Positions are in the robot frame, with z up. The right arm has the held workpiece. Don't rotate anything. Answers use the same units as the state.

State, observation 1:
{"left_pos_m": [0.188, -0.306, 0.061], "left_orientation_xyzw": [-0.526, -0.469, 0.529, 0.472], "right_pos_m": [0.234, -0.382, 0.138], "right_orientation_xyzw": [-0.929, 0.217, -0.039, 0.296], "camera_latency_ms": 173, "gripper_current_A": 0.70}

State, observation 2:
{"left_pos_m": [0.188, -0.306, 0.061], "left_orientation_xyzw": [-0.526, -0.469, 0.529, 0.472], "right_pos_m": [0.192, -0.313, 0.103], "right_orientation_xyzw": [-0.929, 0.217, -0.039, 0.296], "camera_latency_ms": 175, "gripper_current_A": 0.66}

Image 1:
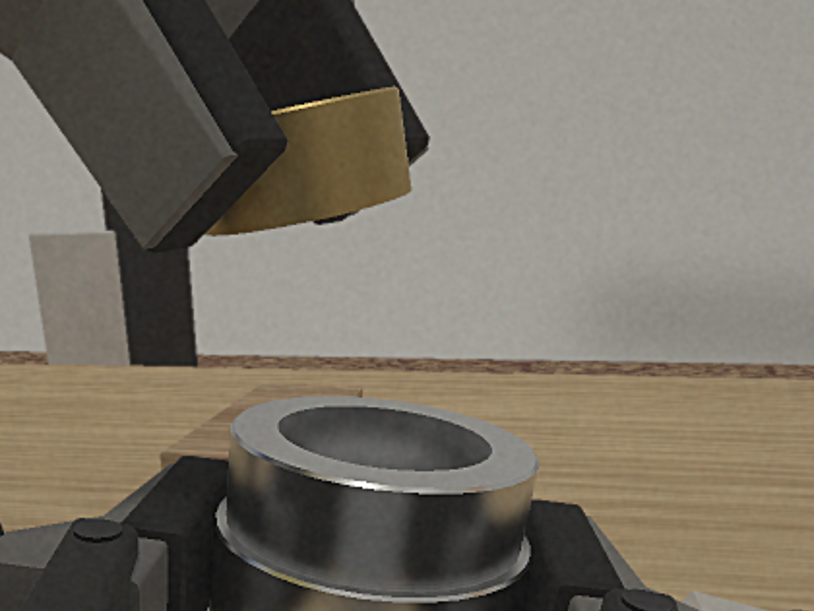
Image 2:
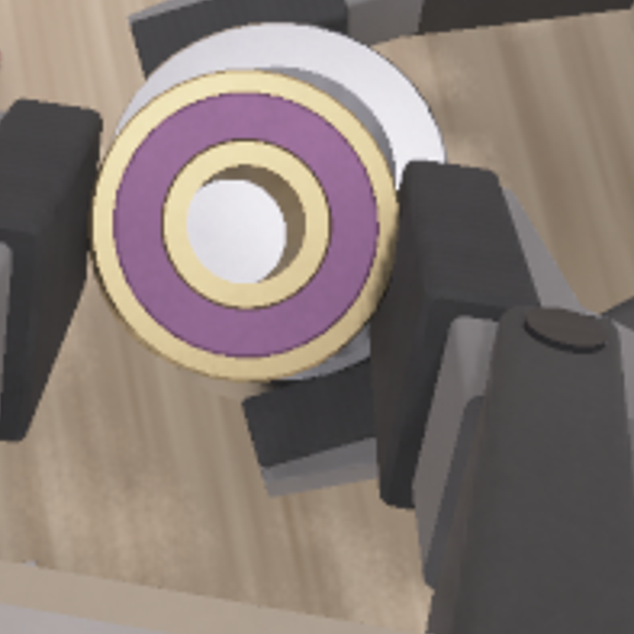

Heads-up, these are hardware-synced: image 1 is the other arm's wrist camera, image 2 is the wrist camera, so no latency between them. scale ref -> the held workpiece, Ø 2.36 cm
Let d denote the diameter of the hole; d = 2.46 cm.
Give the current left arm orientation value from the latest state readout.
[-0.526, -0.469, 0.529, 0.472]
